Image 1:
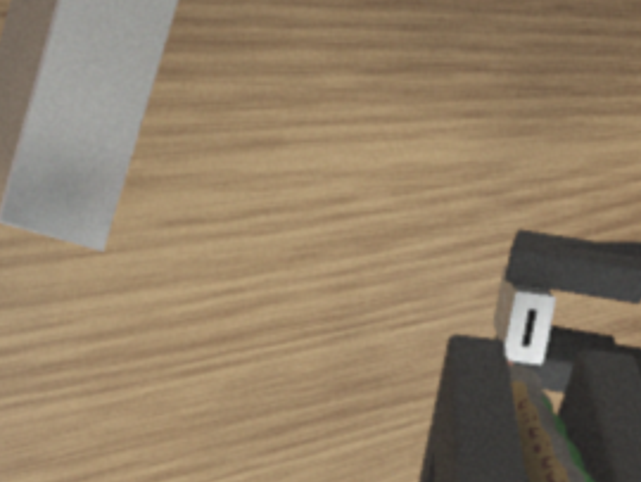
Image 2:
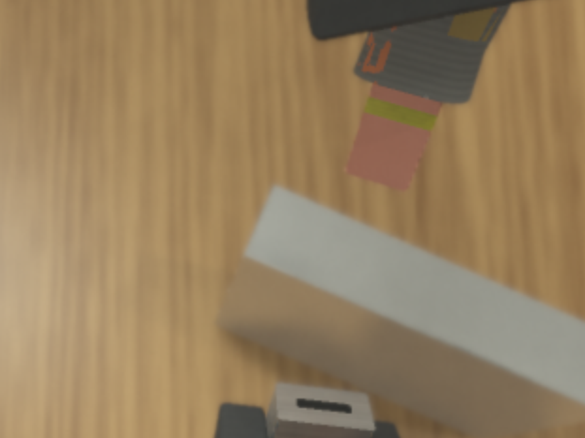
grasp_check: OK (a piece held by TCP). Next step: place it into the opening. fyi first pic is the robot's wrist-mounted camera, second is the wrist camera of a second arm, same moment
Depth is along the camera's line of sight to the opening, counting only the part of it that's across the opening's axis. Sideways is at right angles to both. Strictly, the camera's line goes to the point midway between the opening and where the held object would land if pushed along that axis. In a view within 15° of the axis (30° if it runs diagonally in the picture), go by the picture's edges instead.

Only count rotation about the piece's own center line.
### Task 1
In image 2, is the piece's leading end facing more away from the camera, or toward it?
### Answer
Away
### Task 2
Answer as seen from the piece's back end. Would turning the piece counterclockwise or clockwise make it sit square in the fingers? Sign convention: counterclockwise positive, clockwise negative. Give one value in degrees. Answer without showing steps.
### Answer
22
